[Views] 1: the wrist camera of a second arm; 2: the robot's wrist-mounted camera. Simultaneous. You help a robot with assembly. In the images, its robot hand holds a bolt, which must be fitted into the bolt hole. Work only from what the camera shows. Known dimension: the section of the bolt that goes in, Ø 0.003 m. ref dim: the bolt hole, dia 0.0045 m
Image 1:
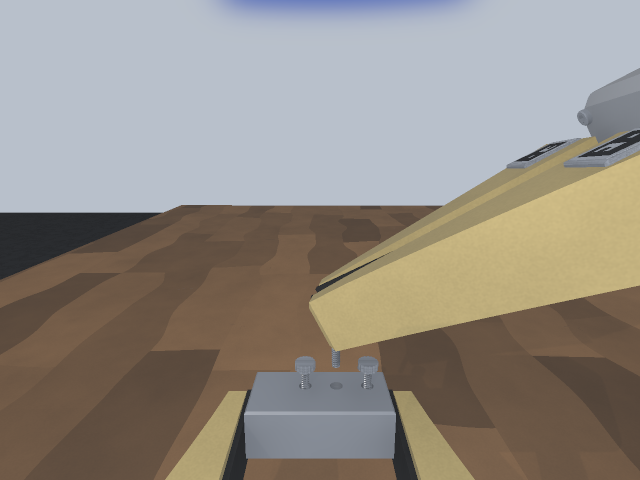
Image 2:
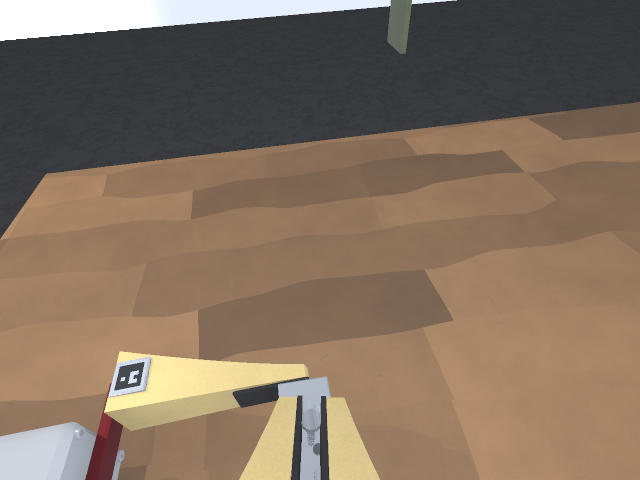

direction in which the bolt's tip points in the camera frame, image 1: [0.01, 0.98, 0.19]
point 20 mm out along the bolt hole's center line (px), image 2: (319, 433)
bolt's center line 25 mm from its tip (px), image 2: (311, 419)
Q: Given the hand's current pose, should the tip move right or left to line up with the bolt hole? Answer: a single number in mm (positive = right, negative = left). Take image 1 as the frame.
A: 0.2
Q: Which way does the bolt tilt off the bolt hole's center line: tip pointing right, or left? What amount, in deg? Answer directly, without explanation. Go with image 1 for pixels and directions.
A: right, 1°
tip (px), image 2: (311, 442)
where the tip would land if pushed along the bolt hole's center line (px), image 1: (335, 391)
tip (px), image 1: (335, 365)
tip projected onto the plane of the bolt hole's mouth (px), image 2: (310, 449)
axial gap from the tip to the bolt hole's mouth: 9.7 mm
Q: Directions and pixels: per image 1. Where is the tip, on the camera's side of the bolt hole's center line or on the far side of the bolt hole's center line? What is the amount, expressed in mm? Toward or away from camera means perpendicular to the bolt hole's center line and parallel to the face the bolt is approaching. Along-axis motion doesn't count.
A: camera's side, 3.1 mm
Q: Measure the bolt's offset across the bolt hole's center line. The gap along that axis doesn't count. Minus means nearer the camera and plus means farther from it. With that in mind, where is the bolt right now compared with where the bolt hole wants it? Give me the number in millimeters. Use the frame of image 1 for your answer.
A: -3.1 mm
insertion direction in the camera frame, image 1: [0.00, 0.98, 0.20]
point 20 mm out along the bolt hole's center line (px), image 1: (336, 333)
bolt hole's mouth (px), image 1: (336, 385)
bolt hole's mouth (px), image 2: (318, 449)
